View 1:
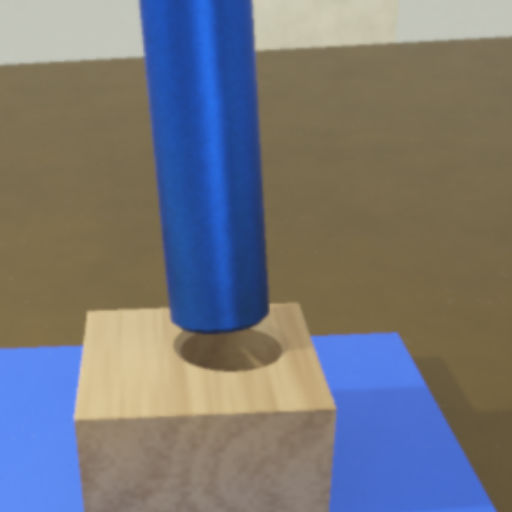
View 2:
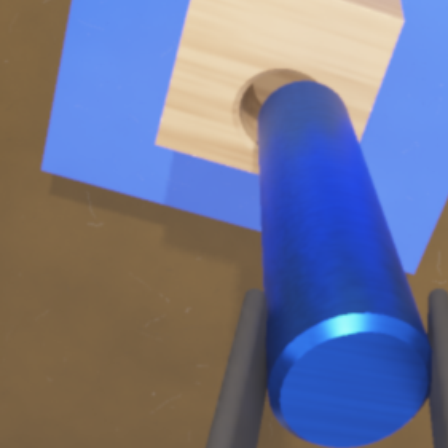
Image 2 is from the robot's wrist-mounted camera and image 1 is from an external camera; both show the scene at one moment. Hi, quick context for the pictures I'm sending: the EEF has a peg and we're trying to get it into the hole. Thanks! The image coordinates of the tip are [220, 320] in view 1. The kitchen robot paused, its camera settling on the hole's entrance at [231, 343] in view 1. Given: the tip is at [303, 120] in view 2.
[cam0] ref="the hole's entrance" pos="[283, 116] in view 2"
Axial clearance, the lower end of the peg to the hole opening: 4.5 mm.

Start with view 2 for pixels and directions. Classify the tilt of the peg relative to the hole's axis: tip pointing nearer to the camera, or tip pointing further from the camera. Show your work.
Tip at [303, 120]
50 mm back along its center line: [318, 200]
If it were straight, that would be at [285, 202]
The difference has a component of 7.9 px nearer to the camera
At about 3.35 px/mm, that's 7.9 / 3.35 = 2.4 mm
Its back end leans asin(2.4 / 50) = 3° that way, so its tip points further from the camera
So: Further

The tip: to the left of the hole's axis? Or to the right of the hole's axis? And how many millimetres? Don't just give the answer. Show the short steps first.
Tip at [303, 120], hole at [283, 116]
Gap along the axis ≈ 4.5 mm
Pushed straight in, it lands at [304, 115]
Its miss has a component of 19.9 px to the right
Scale that way ≈ 3.01 px/mm
Offset = 19.9 / 3.01 = 6.6 mm
So: Right, 6.6 mm

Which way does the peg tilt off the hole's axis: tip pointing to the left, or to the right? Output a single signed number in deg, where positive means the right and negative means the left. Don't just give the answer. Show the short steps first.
Tip at [303, 120]
50 mm back along its center line: [318, 200]
If it were straight, that would be at [285, 202]
The difference has a component of 31.4 px to the right
At about 3.87 px/mm, that's 31.4 / 3.87 = 8.1 mm
Its back end leans asin(8.1 / 50) = 9° that way, so its tip points to the left
So: -9

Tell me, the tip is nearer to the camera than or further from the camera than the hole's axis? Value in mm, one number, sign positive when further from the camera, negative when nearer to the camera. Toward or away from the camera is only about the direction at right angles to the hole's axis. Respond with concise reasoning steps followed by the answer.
View 2: tip at [303, 120], hole at [283, 116]
View 1: tip at [220, 320], hole at [231, 343]
Let g be the gap along the axis, d the offset away from view 2's camera, and s the offset to the right in view 2
s ≈ 6.6 mm
In view 2 it looks -0.3 mm out along the axis: 0.43 g + 0.9 d - 0.03 s = -0.3
In view 1 it looks 6.8 mm out along the axis: 0.89 g + 0.07 d + 0.45 s = 6.8
Solving: g = 4.5 mm, d = -2.3 mm
So: -2.3
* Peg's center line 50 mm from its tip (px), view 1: [207, 148]
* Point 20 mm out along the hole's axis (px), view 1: [231, 281]
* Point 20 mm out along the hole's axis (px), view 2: [275, 143]
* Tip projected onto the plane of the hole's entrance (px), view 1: [220, 334]

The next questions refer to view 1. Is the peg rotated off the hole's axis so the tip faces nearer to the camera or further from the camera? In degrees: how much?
Nearer, 9°

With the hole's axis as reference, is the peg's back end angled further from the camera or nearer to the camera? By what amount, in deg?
Further, 9°
